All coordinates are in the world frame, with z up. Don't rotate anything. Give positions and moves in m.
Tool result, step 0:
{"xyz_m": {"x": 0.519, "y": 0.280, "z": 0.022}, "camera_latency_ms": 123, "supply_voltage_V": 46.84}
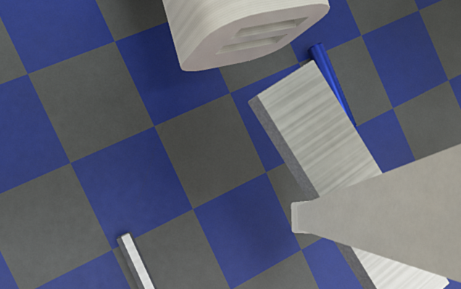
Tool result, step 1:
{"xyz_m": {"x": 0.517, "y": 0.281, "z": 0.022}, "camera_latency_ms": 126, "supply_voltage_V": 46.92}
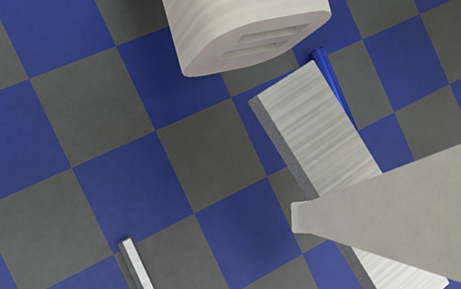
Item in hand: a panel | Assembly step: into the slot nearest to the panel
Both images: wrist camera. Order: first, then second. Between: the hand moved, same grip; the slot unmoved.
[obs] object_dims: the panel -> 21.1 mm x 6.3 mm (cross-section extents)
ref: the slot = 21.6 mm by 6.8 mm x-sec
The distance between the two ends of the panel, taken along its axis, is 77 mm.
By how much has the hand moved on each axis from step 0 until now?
{"x": -0.002, "y": 0.001, "z": 0.000}

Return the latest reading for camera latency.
126 ms
